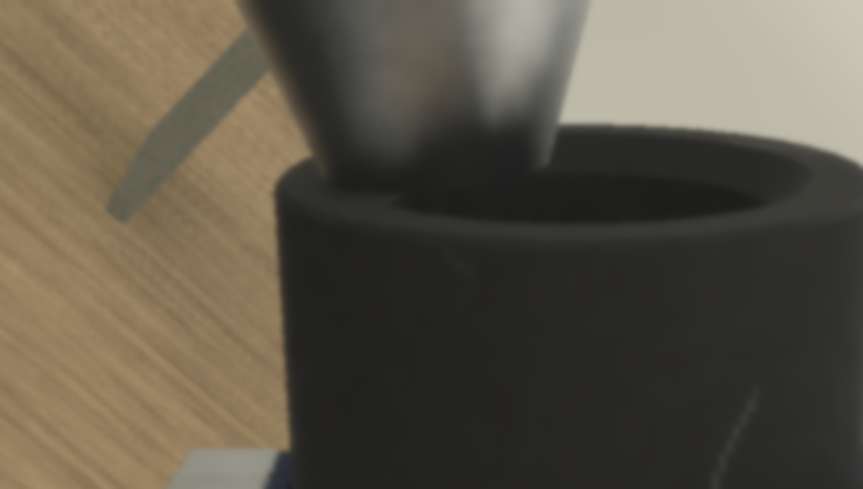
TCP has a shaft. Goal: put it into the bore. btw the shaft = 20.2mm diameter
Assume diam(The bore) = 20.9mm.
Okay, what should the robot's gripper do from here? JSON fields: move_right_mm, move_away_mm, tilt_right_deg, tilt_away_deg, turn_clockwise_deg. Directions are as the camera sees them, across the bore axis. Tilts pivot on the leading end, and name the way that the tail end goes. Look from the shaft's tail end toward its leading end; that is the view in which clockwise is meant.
{"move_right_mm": 7.3, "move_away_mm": 2.0, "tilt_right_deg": 4, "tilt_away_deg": 2, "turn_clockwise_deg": 0}
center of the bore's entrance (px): (578, 173)
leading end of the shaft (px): (436, 165)
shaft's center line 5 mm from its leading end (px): (426, 66)
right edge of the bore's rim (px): (774, 172)
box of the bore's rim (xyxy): [379, 138, 775, 215]
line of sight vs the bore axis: 79°
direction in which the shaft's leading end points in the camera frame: [0.06, 0.90, 0.43]
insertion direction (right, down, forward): [0.00, 0.92, 0.38]
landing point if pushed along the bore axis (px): (437, 182)
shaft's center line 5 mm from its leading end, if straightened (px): (433, 65)
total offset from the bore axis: 7.6 mm
